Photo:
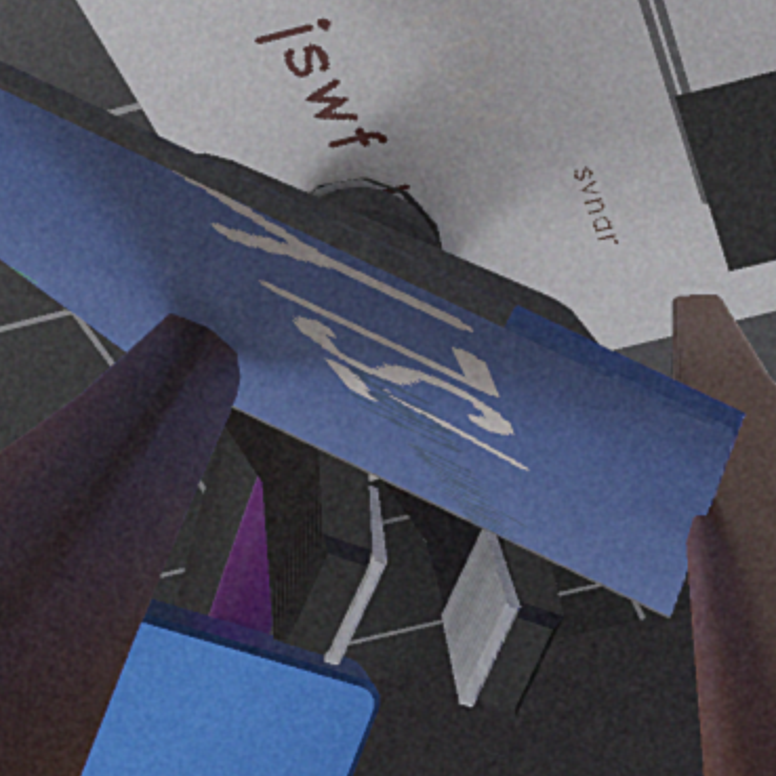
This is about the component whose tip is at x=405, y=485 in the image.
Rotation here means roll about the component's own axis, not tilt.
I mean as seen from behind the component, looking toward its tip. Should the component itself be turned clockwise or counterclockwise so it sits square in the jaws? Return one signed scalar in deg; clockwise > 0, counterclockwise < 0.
-28
